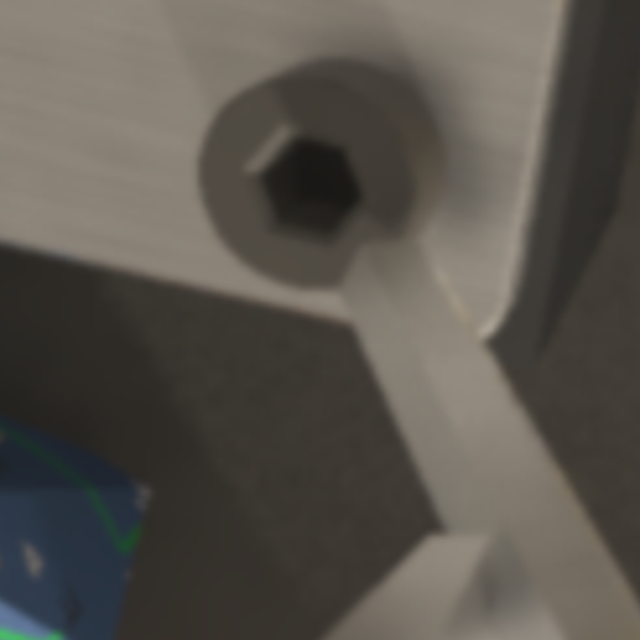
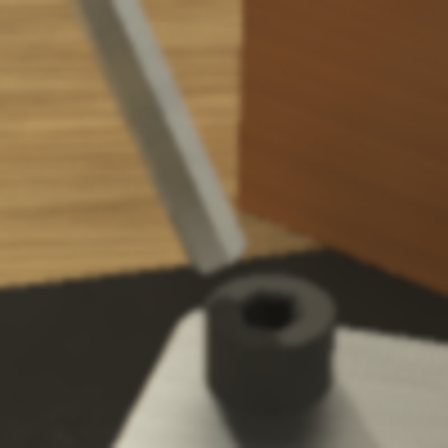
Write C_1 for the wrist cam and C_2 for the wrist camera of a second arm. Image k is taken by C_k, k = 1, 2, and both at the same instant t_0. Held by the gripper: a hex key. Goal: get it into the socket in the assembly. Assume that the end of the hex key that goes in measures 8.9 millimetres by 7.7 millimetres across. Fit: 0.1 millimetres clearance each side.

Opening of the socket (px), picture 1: (307, 186)
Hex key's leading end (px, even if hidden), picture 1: (391, 282)
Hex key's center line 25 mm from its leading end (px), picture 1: (448, 391)
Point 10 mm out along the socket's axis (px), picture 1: (273, 211)
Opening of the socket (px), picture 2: (269, 310)
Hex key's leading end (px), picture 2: (219, 258)
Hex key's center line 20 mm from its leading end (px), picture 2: (165, 138)
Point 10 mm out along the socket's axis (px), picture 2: (270, 250)
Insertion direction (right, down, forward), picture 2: [-0.03, 0.84, 0.55]
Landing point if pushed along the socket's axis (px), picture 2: (219, 279)
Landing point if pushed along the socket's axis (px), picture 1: (402, 272)
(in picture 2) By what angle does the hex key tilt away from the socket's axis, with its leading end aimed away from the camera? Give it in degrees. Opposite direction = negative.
-7
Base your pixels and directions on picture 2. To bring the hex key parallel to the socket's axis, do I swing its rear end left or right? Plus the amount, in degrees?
22° right
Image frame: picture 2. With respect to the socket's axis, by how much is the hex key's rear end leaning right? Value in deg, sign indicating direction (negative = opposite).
-22
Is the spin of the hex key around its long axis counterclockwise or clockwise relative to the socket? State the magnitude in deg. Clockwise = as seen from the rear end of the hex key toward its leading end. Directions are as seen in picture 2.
14° counterclockwise
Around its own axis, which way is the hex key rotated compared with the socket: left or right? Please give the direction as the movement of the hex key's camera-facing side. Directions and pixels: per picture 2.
Right
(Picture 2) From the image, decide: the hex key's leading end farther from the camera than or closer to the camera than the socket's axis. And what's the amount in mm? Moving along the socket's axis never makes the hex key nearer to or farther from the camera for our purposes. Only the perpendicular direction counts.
8 mm farther
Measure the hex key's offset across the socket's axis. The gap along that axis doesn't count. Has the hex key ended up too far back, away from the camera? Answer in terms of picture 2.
Yes
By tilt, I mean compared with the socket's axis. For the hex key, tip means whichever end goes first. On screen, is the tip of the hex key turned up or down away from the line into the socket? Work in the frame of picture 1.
up
